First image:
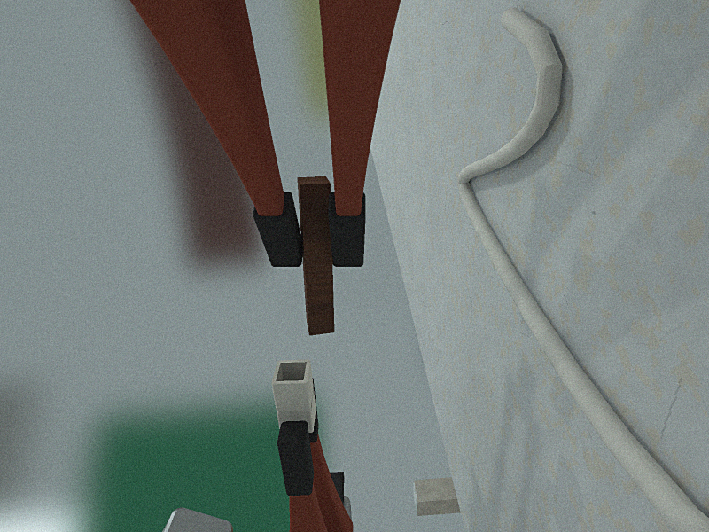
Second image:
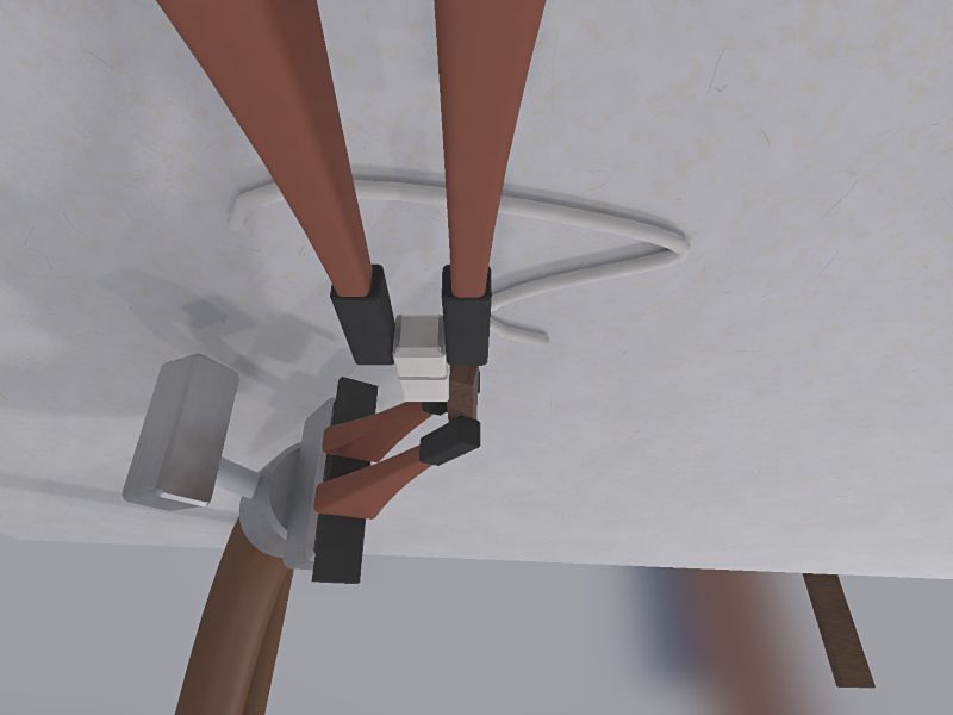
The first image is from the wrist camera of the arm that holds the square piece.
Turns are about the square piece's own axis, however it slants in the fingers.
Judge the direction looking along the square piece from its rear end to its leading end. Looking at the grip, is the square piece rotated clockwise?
No
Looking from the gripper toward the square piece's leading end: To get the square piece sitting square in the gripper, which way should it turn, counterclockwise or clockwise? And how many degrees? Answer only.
12° clockwise
